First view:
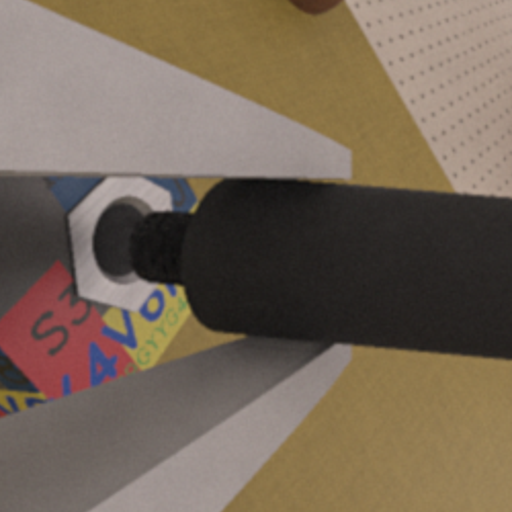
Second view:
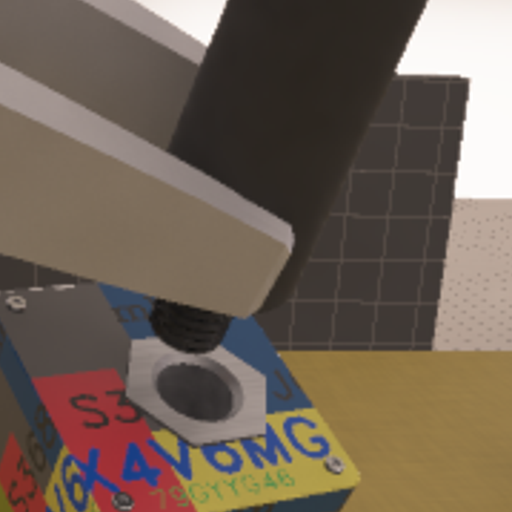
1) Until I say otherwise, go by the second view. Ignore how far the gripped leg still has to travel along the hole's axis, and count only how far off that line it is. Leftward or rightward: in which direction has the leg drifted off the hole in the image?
Leftward
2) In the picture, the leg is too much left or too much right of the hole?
Too much left
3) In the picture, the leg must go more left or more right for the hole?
More right
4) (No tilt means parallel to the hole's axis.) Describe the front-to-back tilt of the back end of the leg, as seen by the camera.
Leaning toward the camera
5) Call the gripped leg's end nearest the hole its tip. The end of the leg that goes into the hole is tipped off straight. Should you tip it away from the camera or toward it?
toward
